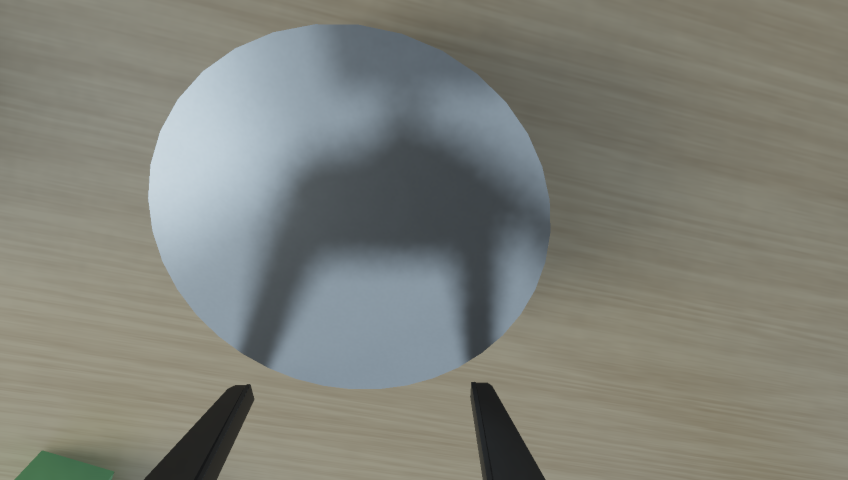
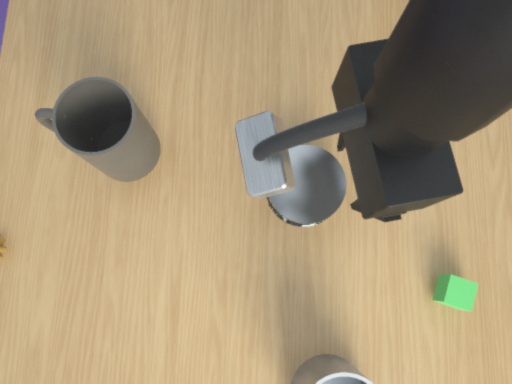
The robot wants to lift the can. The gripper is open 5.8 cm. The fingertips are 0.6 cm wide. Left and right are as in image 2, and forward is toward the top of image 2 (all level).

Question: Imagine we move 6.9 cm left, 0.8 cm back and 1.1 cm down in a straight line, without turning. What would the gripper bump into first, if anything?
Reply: The can
